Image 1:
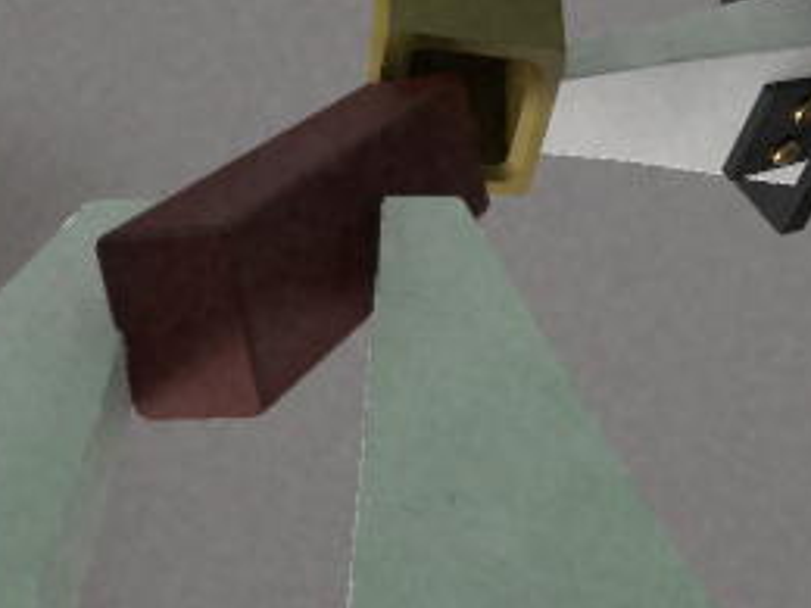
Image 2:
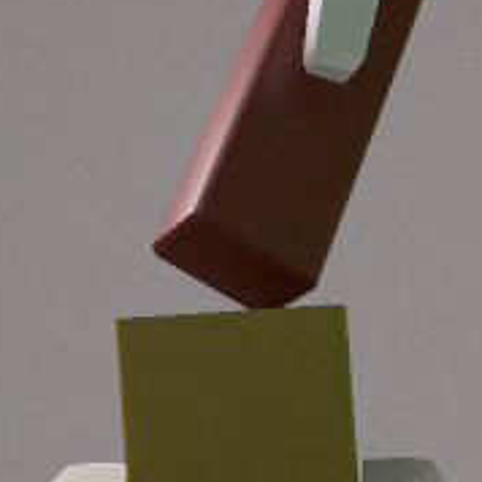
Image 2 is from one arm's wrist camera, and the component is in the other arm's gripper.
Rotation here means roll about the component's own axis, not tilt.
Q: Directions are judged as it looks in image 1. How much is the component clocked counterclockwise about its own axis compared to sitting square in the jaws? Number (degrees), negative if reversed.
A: +11

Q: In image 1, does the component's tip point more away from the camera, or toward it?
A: away
